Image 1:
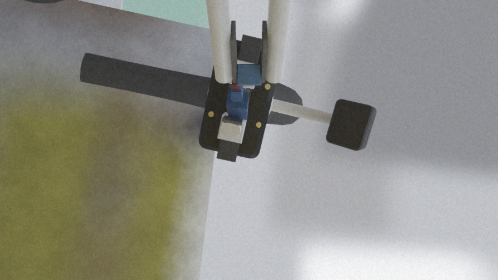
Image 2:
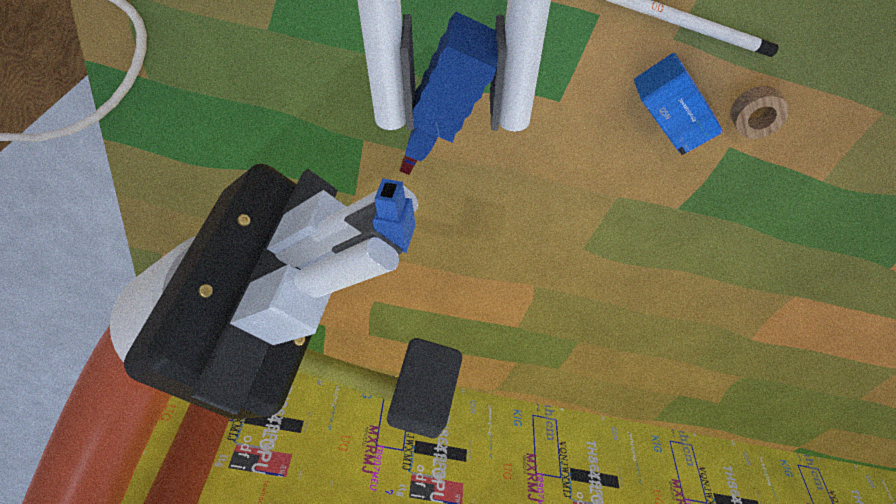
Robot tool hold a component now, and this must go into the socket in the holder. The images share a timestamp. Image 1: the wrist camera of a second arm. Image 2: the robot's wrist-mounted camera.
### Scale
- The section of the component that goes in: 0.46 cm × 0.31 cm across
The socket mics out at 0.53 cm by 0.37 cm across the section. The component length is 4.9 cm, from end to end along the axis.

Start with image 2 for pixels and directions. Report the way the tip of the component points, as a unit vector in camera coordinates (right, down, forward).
[-0.37, 0.43, 0.83]
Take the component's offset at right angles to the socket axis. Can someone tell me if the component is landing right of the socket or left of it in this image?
It's landing right of it.
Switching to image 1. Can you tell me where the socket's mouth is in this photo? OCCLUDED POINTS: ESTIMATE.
(249, 75)
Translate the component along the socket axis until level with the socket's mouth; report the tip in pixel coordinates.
(235, 82)
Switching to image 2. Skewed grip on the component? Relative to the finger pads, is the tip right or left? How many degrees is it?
Left, 22°
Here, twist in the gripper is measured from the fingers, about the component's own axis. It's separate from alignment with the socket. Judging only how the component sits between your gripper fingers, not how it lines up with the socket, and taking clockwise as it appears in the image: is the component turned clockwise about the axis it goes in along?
Yes
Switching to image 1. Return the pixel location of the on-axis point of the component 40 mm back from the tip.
(238, 107)
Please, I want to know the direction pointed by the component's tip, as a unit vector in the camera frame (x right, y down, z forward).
[0.01, -0.22, -0.98]
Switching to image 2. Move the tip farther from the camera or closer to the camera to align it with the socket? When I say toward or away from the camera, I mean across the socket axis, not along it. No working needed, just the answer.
Closer
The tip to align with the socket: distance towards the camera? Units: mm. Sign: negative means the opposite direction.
+5
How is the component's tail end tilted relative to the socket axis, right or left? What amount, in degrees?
Right, 22°
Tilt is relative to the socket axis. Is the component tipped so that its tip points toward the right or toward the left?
Its tip points toward the left.
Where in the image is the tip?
(405, 167)
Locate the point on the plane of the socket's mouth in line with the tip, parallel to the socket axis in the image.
(406, 174)
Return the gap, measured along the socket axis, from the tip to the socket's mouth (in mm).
3 mm
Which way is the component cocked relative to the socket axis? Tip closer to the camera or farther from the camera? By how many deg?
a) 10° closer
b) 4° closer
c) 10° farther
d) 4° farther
c
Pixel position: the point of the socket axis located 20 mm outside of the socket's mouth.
(379, 139)
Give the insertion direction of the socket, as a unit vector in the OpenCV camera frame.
[0.03, 0.54, 0.84]
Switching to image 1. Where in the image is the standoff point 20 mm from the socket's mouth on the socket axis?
(249, 75)
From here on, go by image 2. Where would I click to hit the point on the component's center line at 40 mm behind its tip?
(460, 68)
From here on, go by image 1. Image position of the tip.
(236, 82)
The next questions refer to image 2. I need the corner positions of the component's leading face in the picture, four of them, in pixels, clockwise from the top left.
(402, 159), (412, 163), (409, 175), (399, 171)
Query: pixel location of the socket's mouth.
(388, 190)
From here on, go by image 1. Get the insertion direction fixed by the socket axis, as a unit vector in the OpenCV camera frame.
[0.00, 0.20, -0.98]
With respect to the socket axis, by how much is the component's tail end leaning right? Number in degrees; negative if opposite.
0
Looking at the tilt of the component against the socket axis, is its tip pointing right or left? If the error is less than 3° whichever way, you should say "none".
none
